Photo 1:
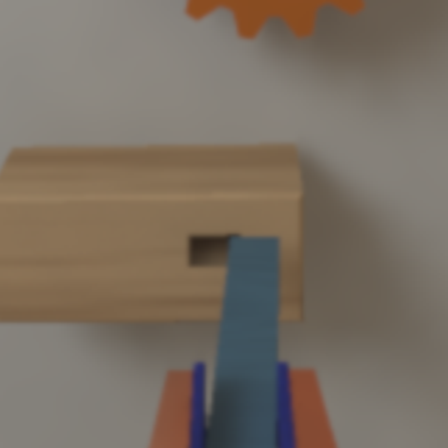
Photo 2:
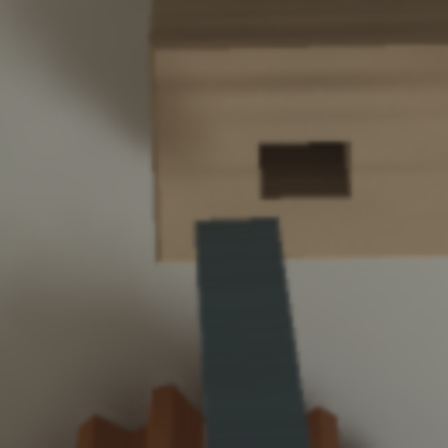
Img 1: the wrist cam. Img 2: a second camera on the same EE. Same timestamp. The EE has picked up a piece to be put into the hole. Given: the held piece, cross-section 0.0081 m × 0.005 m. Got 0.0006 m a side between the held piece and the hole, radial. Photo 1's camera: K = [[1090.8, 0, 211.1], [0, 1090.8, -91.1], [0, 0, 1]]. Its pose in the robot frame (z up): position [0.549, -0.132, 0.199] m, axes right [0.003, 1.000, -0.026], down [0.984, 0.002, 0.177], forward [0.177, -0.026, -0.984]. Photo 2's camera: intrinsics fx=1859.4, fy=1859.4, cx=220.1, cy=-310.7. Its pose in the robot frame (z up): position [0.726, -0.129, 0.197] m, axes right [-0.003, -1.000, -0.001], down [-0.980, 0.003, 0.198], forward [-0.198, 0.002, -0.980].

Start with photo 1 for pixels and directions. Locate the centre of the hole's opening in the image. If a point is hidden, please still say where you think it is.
(214, 250)

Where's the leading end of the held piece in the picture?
(255, 251)

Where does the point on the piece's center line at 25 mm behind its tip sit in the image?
(250, 329)

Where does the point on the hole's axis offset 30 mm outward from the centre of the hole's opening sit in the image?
(209, 350)

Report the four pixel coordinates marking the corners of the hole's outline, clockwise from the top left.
(187, 234), (240, 234), (241, 266), (188, 267)

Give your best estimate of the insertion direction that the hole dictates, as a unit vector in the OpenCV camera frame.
[0.03, -0.18, 0.98]

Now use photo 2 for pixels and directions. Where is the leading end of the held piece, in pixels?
(237, 241)

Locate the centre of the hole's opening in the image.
(305, 170)

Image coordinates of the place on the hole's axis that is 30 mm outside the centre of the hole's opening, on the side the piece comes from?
(320, 329)

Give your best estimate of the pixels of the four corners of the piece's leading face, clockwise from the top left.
(194, 220), (278, 216), (279, 262), (196, 266)

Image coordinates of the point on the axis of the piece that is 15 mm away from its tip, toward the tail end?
(245, 329)

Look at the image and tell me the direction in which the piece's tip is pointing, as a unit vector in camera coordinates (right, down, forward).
[-0.04, -0.23, 0.97]

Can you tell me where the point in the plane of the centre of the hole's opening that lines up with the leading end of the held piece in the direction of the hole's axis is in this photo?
(236, 206)

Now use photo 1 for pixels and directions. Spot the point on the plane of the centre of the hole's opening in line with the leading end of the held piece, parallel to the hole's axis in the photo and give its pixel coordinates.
(254, 230)

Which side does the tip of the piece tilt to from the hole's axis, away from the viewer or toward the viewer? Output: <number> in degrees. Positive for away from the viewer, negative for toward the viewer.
2

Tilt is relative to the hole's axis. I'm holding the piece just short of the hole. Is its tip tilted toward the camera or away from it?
Away from the camera.

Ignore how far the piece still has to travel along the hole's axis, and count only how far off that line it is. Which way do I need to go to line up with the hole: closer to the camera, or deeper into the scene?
Deeper into the scene.

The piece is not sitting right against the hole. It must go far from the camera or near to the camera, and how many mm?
Far from the camera, by 3.9 mm.

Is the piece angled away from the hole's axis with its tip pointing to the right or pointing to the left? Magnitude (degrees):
2 degrees right

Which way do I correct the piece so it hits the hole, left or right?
left

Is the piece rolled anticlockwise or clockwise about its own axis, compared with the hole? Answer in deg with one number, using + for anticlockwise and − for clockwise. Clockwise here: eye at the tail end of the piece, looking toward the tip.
0
